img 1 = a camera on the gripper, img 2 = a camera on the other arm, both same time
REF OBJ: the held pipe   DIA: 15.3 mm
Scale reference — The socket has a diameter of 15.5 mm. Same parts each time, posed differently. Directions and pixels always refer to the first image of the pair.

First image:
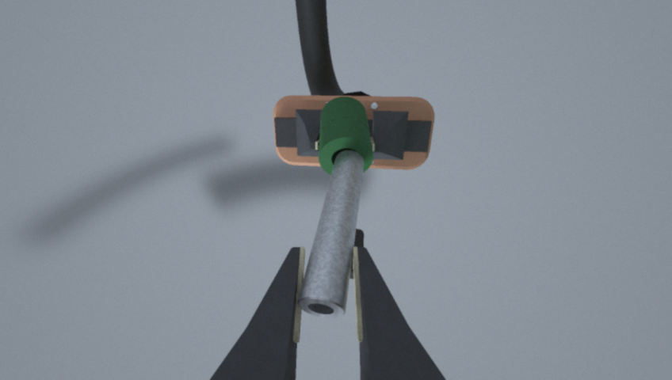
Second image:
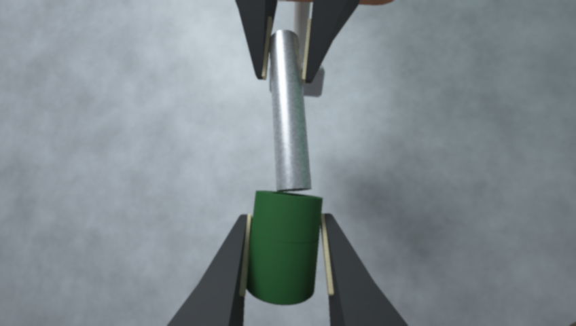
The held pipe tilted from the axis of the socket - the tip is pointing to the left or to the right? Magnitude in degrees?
9° right
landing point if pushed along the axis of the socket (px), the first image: (349, 159)
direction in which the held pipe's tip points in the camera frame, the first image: [0.16, -0.69, 0.71]
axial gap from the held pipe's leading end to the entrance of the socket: 2.0 mm

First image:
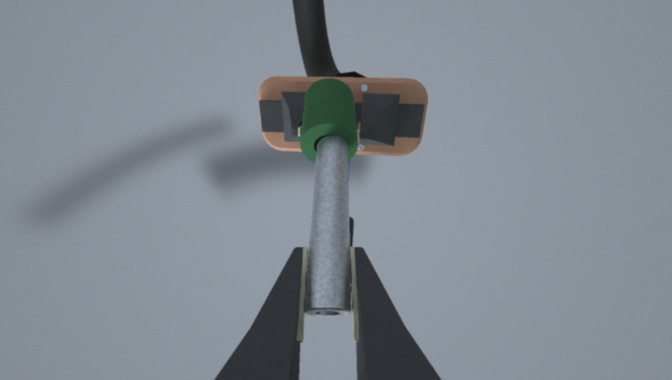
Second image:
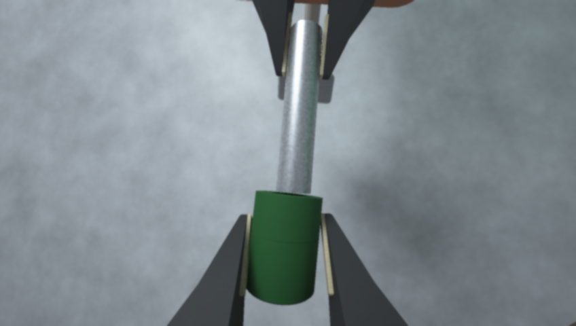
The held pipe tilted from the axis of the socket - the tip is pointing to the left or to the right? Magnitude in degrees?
1° right
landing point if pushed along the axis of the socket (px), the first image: (332, 145)
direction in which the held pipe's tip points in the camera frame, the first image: [0.01, -0.82, 0.58]
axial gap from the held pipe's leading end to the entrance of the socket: 1.0 mm

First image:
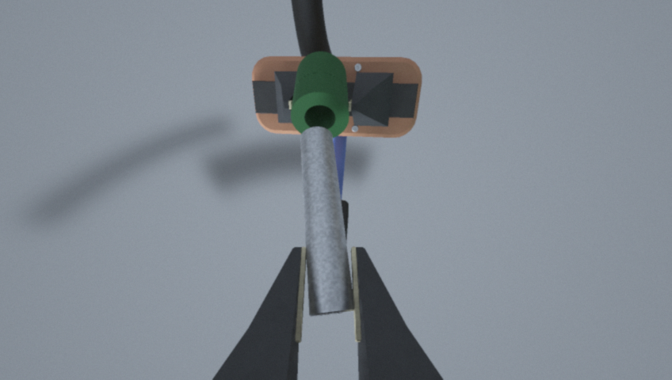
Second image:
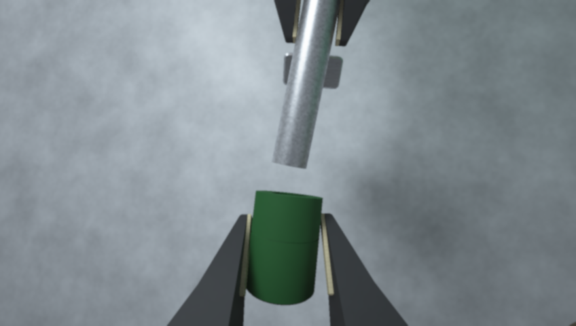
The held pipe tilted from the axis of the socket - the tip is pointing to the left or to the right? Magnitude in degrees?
6° left
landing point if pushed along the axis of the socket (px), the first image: (317, 121)
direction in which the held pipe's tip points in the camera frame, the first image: [-0.11, -0.88, 0.47]
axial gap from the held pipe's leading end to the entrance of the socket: 12.4 mm
